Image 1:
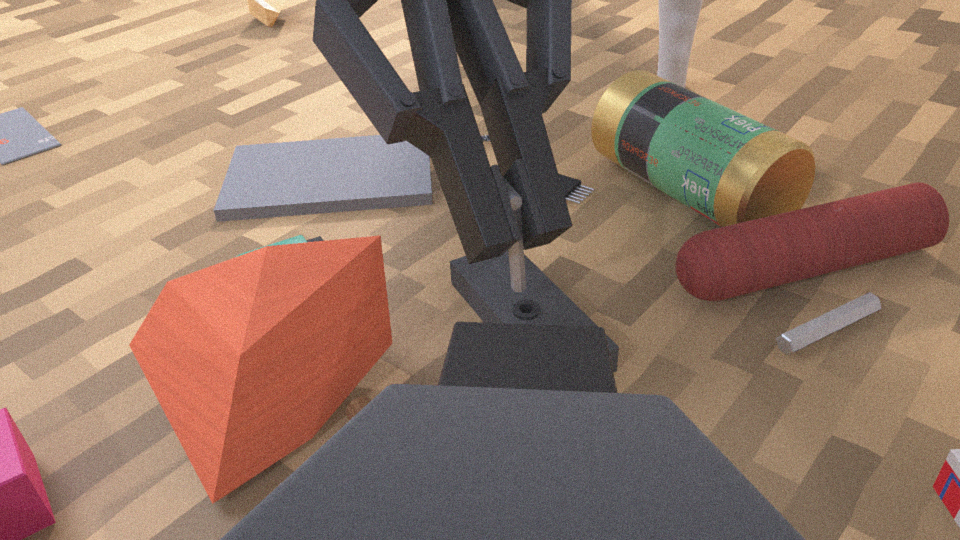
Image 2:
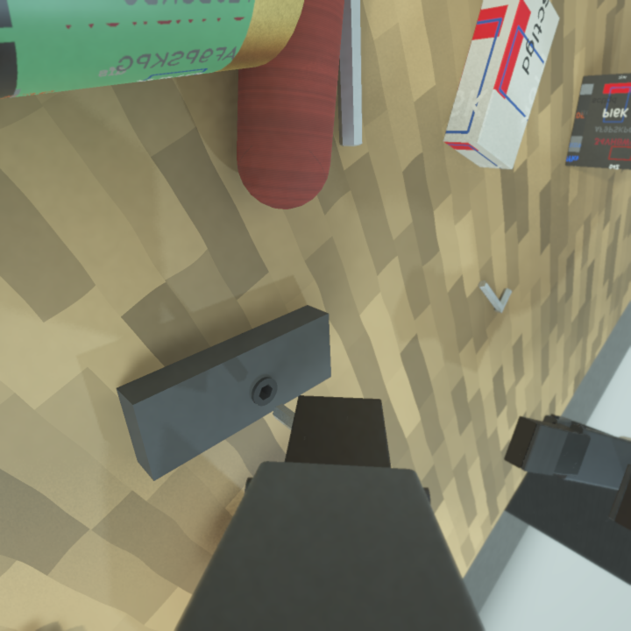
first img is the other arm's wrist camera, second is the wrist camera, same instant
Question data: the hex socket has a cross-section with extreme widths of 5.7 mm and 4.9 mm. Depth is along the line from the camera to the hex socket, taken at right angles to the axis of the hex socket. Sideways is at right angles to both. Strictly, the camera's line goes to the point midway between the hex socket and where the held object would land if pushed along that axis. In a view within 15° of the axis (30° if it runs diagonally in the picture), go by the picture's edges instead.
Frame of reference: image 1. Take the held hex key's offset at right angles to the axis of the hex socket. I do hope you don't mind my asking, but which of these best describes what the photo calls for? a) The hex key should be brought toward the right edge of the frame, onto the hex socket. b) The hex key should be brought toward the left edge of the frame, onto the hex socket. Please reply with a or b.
a
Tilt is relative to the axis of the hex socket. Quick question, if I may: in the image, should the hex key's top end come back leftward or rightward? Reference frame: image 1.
It should come back 3° rightward.
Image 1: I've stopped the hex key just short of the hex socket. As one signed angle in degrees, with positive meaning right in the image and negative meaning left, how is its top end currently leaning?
-3°
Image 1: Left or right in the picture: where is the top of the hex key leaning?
Left
